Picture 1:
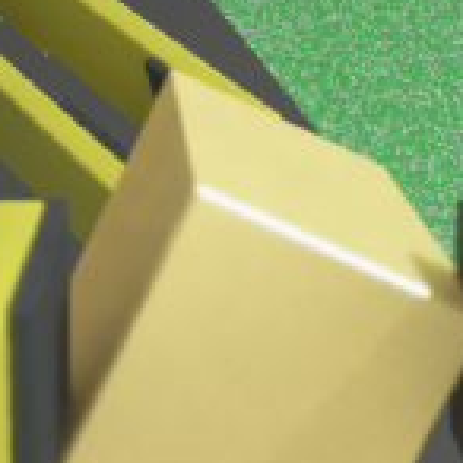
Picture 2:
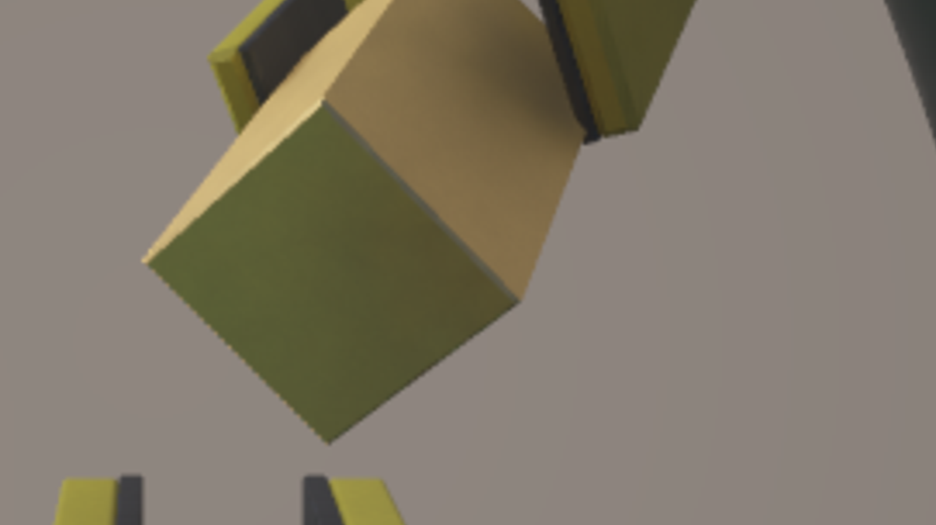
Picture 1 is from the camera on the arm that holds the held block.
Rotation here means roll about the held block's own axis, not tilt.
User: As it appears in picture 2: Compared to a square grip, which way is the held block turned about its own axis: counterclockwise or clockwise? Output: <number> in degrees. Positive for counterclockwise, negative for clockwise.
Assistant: 26
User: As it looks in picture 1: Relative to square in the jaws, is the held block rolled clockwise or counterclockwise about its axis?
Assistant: Clockwise
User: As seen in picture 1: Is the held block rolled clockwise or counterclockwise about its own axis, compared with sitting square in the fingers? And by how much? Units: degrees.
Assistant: Clockwise, 26 deg
